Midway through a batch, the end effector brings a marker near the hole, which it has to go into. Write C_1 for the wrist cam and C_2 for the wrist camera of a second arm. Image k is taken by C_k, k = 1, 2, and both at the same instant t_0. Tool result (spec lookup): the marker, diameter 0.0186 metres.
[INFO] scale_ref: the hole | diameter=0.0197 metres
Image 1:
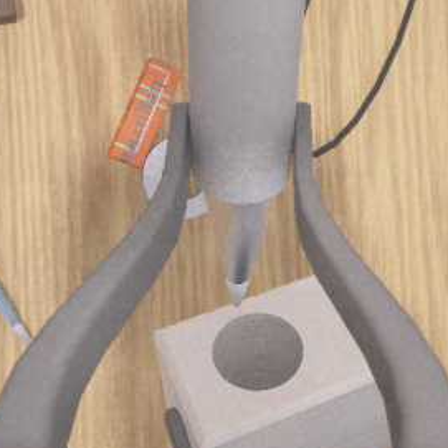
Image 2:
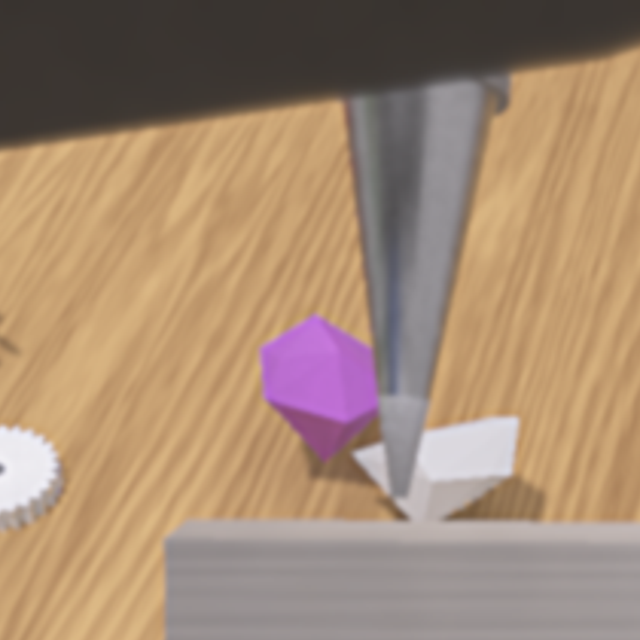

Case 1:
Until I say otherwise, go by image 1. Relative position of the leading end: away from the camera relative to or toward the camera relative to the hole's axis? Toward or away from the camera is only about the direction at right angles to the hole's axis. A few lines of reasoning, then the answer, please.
Image 1: leading end at [236, 303], hole at [257, 350]
Image 2: leading end at [399, 497], hole at [394, 528]
Let g be the gap along the axis, d the offset away from image 1's camera, and s the offset to the right in image 1
s ≈ -4.1 mm
In image 1 it looks 10.1 mm out along the axis: 0.56 g + 0.83 d + 0.02 s = 10.1
In image 2 it looks 3.2 mm out along the axis: 1.0 g - 0.04 d + 0.02 s = 3.2
Solving: g = 3.7 mm, d = 9.8 mm
Final answer: Away

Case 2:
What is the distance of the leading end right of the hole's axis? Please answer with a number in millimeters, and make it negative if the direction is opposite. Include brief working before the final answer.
Leading end at [236, 303], hole at [257, 350]
Gap along the axis ≈ 3.7 mm
Pushed straight in, it lands at [237, 313]
Its miss has a component of 18.5 px left
Scale that way ≈ 4.56 px/mm
Offset = 18.5 / 4.56 = 4.1 mm
Final answer: -4.1
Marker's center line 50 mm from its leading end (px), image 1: [242, 129]
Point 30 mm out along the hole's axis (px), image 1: [254, 258]
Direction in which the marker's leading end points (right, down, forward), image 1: [-0.04, 0.75, 0.66]
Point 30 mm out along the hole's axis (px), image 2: [395, 213]
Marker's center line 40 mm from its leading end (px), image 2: [419, 101]
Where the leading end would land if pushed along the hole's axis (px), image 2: [399, 533]

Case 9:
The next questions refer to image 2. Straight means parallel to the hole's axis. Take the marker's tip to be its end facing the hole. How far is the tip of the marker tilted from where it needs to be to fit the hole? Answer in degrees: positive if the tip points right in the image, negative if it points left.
-3°

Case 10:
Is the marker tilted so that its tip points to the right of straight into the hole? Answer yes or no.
no
